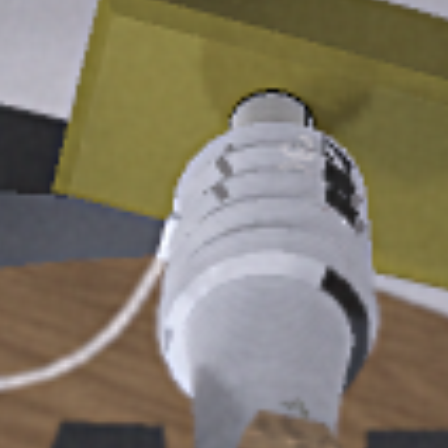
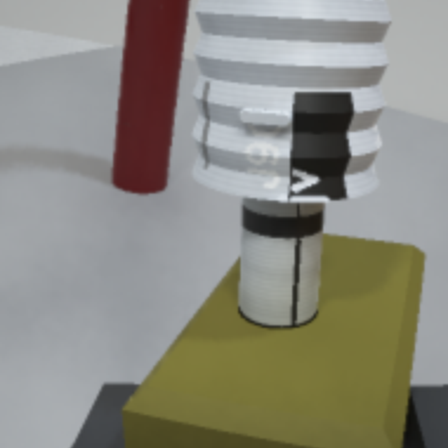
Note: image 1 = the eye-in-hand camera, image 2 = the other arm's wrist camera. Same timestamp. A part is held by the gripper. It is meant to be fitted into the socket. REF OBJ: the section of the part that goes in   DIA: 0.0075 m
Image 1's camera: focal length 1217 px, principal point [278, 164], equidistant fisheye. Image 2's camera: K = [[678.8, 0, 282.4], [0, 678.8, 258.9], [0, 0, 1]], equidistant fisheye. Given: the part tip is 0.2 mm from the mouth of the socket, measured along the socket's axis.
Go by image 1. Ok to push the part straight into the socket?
Yes. It's lined up and straight, so guide it straight in.
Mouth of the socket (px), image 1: [272, 127]
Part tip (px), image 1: [271, 129]
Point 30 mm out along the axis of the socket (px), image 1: [264, 345]
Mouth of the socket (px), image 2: [277, 309]
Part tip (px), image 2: [278, 308]
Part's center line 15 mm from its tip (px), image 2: [285, 156]
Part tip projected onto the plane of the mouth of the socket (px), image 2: [278, 309]
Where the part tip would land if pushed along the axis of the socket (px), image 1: [271, 128]

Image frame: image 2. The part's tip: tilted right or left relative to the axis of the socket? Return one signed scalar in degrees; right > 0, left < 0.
0
